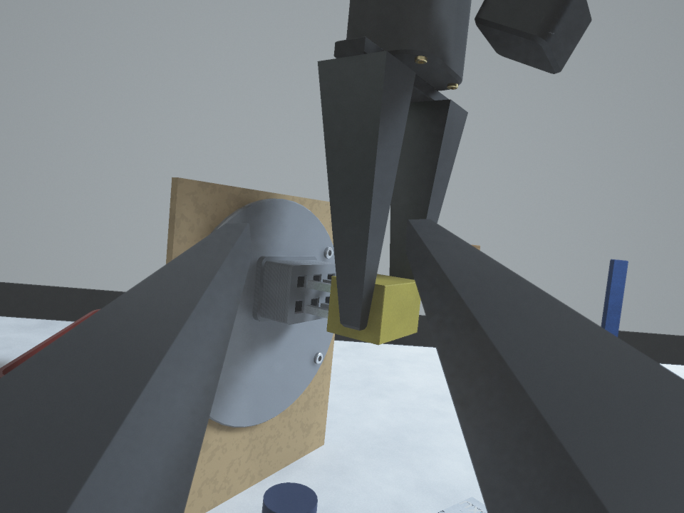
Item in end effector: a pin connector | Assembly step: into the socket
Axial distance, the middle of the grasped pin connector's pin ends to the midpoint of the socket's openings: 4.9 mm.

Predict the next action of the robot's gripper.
It's lined up and straight, so push it straight in.
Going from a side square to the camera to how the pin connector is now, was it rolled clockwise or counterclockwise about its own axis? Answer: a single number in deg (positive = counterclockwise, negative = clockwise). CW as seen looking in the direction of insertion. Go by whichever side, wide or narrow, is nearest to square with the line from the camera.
11
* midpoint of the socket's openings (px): (315, 292)
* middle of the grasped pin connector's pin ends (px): (323, 294)
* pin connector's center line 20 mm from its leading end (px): (357, 301)
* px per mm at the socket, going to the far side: 1.2
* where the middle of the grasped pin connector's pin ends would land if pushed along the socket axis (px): (315, 293)
